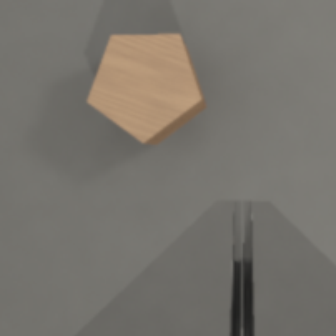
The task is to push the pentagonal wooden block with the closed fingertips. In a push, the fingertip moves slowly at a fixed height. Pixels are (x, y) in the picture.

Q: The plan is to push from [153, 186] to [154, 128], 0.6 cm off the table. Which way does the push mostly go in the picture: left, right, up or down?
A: up

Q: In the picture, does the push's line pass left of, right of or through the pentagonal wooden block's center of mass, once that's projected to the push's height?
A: Through it

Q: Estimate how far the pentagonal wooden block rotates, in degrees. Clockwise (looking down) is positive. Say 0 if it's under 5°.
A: 0
